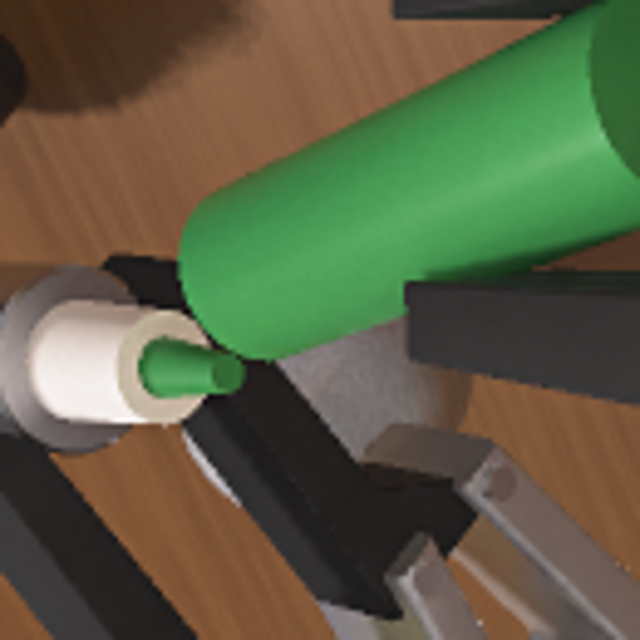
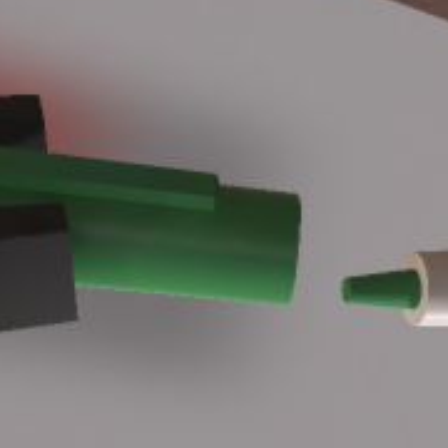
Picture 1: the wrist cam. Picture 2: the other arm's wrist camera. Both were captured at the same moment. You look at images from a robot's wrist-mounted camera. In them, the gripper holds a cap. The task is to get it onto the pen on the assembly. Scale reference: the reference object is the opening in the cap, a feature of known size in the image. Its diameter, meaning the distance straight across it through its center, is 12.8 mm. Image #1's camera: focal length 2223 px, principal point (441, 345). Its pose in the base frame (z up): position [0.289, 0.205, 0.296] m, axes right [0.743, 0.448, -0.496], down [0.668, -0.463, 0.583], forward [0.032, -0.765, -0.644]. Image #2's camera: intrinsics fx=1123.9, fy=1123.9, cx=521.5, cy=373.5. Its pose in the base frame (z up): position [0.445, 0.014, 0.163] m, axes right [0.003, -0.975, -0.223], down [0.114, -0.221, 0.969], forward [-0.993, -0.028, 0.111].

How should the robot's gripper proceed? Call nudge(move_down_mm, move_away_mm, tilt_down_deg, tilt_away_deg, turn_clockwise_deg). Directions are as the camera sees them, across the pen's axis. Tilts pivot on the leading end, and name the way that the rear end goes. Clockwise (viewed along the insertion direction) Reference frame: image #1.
nudge(9.4, 1.1, 13, 4, 0)
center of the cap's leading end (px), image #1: (256, 272)
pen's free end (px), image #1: (227, 372)
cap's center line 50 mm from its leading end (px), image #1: (611, 120)
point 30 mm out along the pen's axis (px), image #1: (436, 390)
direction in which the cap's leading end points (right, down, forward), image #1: [-0.58, 0.19, 0.79]
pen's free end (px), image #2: (345, 290)
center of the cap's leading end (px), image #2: (293, 249)
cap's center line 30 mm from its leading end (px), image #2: (76, 226)
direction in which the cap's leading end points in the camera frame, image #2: [0.95, 0.08, 0.29]
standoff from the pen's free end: 0.53 cm
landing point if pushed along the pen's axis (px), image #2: (328, 249)
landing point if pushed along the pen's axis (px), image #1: (223, 271)
